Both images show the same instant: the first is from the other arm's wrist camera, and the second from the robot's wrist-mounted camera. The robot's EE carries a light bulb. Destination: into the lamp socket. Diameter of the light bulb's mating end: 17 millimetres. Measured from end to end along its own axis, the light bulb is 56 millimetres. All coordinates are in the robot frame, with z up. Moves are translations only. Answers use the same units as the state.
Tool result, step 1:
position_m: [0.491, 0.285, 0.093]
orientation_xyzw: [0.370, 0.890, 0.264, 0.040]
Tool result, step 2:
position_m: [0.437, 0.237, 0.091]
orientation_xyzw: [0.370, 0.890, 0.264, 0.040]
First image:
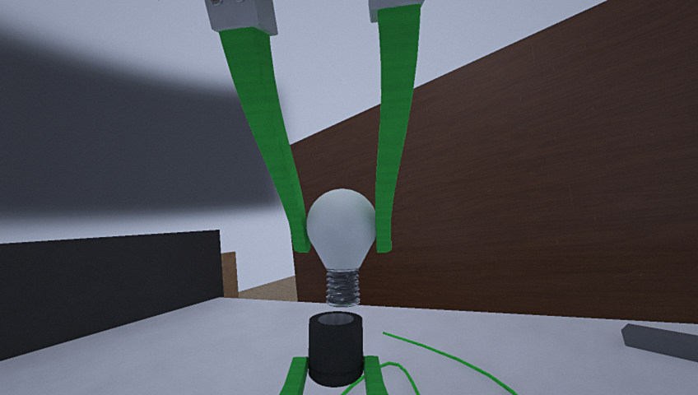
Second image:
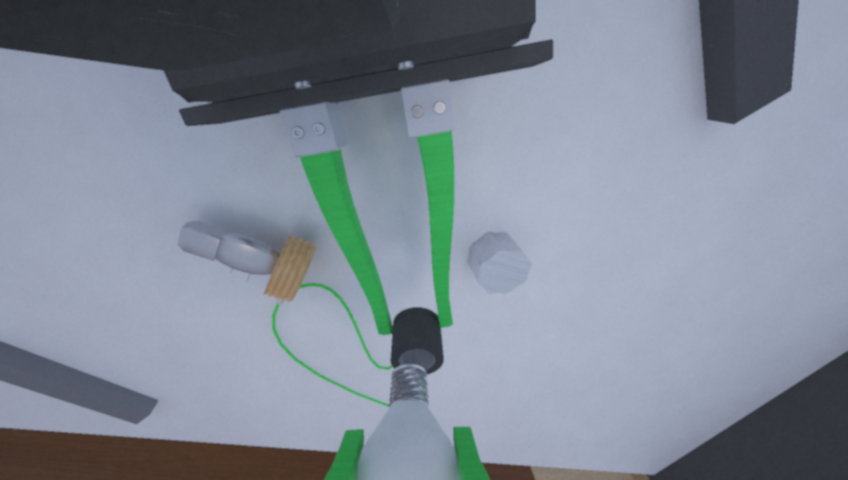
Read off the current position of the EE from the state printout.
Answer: [0.437, 0.237, 0.091]
